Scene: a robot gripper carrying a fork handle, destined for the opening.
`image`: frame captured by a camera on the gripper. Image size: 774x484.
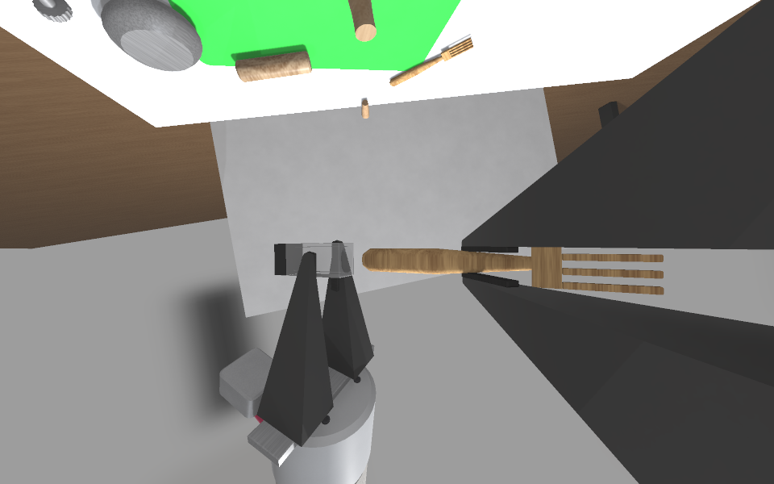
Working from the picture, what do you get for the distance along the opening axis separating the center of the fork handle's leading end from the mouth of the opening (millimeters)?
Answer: 8.6
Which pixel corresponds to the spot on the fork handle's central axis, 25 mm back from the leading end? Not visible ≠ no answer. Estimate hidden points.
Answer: (408, 260)
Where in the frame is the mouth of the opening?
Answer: (347, 259)
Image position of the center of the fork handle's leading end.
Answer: (364, 259)
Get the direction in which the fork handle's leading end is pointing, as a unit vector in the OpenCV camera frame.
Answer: [-0.89, 0.01, 0.46]
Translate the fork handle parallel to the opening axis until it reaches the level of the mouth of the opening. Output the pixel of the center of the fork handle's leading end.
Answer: (351, 259)
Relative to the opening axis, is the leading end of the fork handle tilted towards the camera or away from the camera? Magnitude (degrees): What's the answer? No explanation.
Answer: 3° away
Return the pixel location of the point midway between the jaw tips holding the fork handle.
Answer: (465, 261)
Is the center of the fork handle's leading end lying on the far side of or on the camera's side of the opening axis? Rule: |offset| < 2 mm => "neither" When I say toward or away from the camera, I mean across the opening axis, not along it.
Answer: Far side
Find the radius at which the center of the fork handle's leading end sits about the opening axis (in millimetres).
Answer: 4.0
